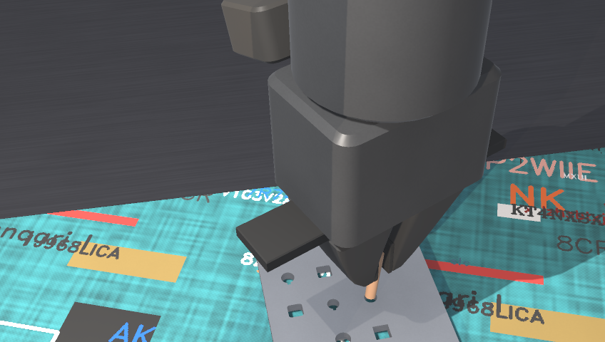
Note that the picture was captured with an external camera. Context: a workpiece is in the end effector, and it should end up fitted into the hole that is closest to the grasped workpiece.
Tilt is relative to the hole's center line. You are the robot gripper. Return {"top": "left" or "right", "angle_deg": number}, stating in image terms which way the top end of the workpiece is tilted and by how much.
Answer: {"top": "right", "angle_deg": 6}
